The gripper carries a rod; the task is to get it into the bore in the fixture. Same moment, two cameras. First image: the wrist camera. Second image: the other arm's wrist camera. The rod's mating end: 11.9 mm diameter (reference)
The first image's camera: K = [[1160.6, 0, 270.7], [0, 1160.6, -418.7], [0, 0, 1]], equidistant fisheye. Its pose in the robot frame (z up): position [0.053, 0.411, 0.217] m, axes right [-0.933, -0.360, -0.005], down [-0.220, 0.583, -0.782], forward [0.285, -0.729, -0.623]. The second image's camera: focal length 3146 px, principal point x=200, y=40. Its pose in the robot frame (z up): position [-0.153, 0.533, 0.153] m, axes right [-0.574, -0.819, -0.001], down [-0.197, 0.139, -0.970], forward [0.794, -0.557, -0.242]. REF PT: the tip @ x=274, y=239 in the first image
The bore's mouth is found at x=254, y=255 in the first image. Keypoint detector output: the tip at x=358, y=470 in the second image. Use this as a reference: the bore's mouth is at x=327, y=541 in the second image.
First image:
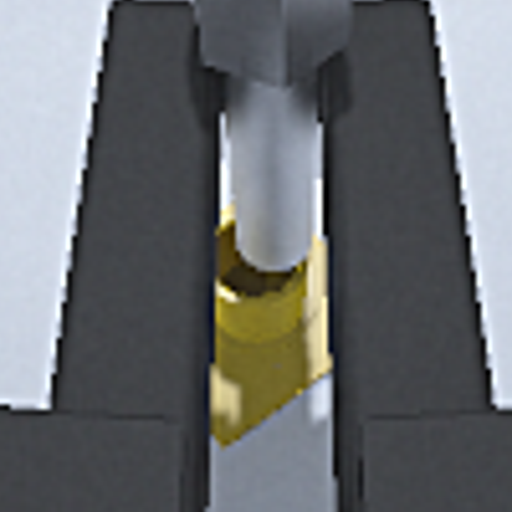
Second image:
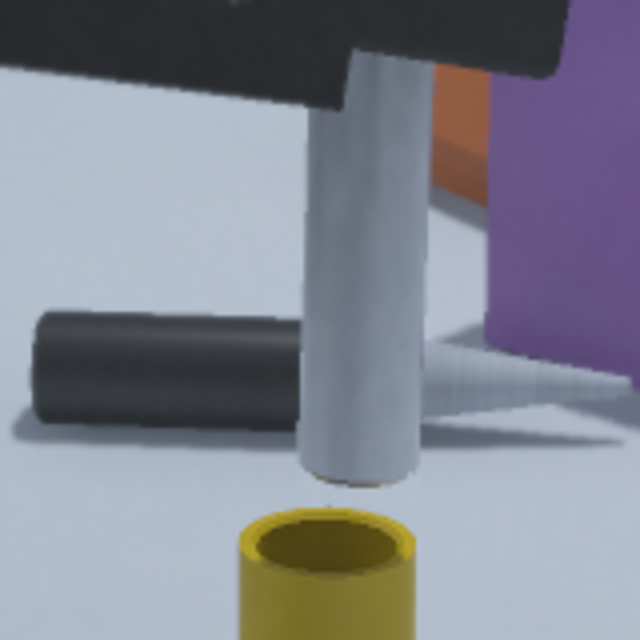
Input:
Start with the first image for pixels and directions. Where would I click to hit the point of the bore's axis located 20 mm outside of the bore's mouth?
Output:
x=251, y=215
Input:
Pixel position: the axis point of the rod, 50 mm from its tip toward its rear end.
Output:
x=271, y=90
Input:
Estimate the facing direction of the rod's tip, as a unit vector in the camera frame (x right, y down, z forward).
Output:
[0.01, 0.81, 0.58]
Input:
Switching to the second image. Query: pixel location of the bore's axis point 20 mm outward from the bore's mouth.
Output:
x=329, y=350
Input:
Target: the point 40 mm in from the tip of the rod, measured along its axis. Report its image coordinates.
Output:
x=371, y=72
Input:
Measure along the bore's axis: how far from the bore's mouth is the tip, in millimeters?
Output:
8 mm
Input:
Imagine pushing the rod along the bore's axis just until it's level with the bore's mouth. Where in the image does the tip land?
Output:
x=357, y=548
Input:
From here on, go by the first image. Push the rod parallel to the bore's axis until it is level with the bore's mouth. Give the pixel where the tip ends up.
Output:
x=274, y=254
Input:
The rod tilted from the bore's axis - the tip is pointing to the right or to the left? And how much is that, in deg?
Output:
0 degrees
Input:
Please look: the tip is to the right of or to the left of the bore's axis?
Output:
Right
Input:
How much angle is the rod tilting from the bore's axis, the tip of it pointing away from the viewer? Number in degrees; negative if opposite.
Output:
-3
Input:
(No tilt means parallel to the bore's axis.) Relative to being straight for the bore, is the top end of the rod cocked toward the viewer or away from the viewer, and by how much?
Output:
Away from the viewer, 3°
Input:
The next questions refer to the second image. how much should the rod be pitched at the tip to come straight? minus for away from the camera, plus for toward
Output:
-3°
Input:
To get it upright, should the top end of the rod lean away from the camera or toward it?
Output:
toward
